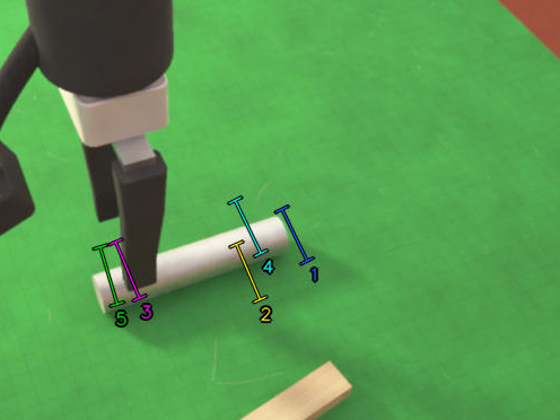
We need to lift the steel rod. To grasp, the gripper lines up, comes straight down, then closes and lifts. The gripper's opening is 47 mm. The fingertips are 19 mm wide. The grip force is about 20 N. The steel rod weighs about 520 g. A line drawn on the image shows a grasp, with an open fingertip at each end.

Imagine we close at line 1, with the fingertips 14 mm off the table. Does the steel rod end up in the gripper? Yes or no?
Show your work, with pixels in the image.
Open fingertips: (281, 209) and (307, 260)
Way in: clear.
The fingers overlap it by 11 mm from their tips.
They meet a corner or a slope.
That's too steep for friction to hold.
Answer: No
